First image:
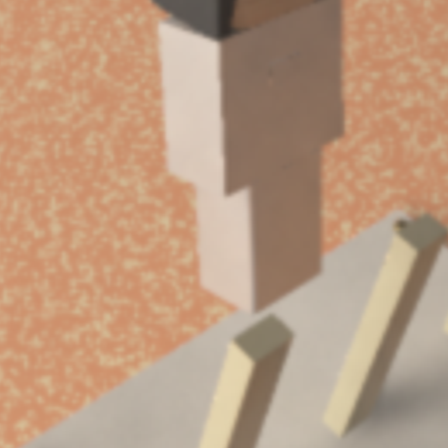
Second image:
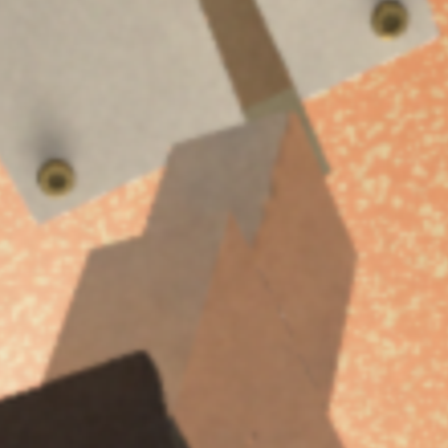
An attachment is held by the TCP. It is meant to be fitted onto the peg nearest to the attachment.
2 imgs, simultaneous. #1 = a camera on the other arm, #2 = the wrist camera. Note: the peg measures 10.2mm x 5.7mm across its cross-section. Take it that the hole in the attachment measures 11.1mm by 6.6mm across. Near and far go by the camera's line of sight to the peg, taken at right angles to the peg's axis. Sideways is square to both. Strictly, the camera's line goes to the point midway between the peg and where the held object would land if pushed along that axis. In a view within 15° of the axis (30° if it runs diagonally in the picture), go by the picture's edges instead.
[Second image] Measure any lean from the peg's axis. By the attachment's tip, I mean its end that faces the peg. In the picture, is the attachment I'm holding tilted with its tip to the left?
No
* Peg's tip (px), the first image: [263, 337]
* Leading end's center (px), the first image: [262, 279]
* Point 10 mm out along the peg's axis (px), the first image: [276, 298]
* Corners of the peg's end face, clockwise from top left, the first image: [230, 339], [272, 312], [295, 334], [254, 362]
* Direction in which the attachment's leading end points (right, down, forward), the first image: [0.06, 0.94, 0.35]
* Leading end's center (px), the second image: [266, 202]
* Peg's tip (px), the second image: [287, 142]
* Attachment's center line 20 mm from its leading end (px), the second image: [232, 333]
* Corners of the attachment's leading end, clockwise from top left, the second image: [167, 143], [295, 106], [361, 259], [239, 290]
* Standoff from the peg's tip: 10.3 mm
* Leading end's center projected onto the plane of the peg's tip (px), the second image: [247, 154]
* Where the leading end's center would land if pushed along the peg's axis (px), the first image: [249, 319]
